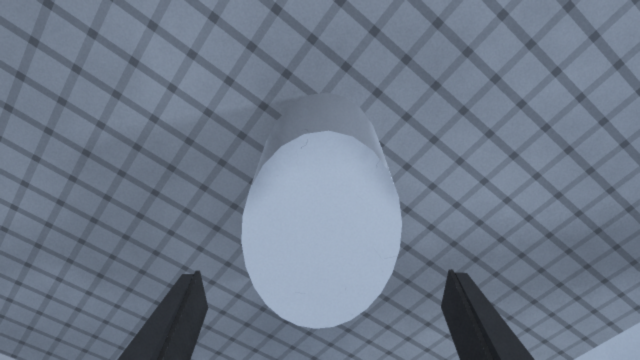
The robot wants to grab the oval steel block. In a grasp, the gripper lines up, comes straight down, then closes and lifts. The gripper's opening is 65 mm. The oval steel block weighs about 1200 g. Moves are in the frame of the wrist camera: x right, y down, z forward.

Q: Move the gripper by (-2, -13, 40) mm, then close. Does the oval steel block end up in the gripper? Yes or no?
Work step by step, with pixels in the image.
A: Open fingertips: (233, 223) and (404, 222)
Their height above the table: 28 mm
Way in: clear.
The fingers overlap it by 13 mm from their tips.
Width at the pads: 54 mm
Once gripped, the pads press on it head-on.
Weight: about 1200 g
Center of mass: (321, 212), 1 mm horizontally from the middle of where it's gripped
The pads can hold that.
Answer: Yes

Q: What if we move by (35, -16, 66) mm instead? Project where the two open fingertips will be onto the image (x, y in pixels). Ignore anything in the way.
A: (328, 209) and (472, 208)

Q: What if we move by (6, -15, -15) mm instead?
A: (208, 244) and (492, 242)

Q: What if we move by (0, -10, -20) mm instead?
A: (175, 270) and (475, 268)

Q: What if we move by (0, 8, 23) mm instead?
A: (226, 293) and (420, 292)

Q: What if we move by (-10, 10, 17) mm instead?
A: (190, 303) and (395, 303)

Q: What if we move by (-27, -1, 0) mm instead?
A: (104, 286) and (343, 285)
